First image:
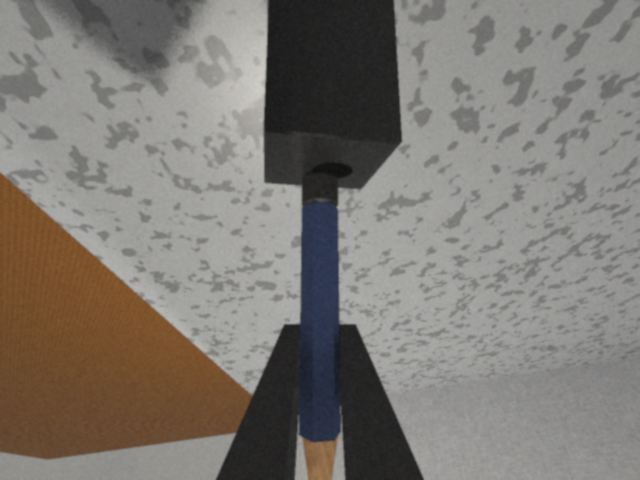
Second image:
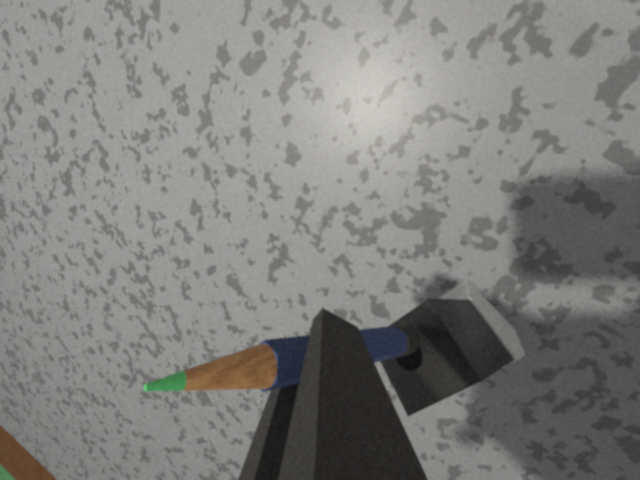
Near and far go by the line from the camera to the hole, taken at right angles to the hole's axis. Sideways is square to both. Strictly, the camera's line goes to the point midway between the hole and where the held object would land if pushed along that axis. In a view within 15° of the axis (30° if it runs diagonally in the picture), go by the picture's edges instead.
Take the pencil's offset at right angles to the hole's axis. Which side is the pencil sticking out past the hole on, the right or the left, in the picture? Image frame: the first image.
left
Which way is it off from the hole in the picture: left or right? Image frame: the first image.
Left
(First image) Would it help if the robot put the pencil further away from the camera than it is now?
No
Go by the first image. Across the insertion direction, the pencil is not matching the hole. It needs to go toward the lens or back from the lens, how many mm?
Toward the lens, 4.3 mm.
